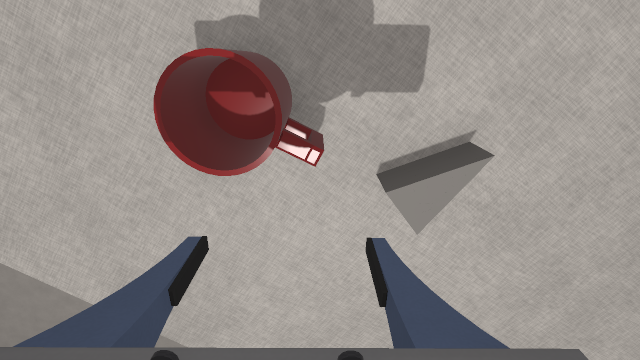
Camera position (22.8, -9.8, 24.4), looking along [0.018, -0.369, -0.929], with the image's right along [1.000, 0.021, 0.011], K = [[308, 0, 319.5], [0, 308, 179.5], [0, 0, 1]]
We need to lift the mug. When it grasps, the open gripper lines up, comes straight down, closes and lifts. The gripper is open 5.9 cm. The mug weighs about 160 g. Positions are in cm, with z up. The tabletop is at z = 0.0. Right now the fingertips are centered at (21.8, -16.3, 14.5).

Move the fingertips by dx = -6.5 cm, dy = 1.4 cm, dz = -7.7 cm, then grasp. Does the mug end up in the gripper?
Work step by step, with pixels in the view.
Open fingertips: (137, 148) and (238, 149)
Their height above the table: 6.8 cm
Way in: clear.
The fingers overlap it by 0.8 cm from their tips.
Width at the pads: 0.9 cm
Once gripped, the pads press on it head-on.
Weight: about 160 g
Center of mass: (246, 109), 3.5 cm horizontally from the middle of where it's gripped
The pads can hold that.
Answer: Yes.

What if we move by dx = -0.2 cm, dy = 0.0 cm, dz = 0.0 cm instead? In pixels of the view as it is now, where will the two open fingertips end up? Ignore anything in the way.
(203, 242) and (360, 243)

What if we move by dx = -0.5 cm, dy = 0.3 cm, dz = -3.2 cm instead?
(218, 198) and (344, 200)

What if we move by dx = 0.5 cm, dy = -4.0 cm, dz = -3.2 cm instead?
(246, 273) and (359, 274)

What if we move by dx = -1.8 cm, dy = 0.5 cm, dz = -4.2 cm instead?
(197, 187) and (316, 188)

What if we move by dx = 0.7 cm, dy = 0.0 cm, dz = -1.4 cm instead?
(236, 223) and (377, 225)

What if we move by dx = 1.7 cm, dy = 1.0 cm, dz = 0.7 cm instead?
(249, 231) and (421, 232)

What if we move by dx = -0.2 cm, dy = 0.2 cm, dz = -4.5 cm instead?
(233, 188) and (349, 190)

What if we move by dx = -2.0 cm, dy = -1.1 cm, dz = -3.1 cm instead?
(189, 225) and (312, 226)
